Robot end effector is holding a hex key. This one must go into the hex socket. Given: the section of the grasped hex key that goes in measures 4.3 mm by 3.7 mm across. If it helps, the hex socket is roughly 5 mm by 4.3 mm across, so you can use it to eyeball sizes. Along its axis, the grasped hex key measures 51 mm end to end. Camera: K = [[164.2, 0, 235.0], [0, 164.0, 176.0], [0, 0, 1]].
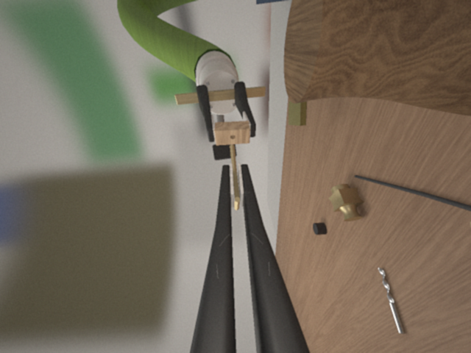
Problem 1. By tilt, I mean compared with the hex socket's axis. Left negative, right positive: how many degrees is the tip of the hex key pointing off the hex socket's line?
-2°
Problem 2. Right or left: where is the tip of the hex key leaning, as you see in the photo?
left
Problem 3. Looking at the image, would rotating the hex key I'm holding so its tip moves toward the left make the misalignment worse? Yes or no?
Yes
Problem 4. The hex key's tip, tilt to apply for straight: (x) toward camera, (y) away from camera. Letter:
y
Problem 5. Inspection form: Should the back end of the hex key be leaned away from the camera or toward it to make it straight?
The back end should be leaned 17° toward the camera.
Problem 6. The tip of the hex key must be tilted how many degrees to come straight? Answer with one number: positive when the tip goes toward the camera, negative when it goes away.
-17°
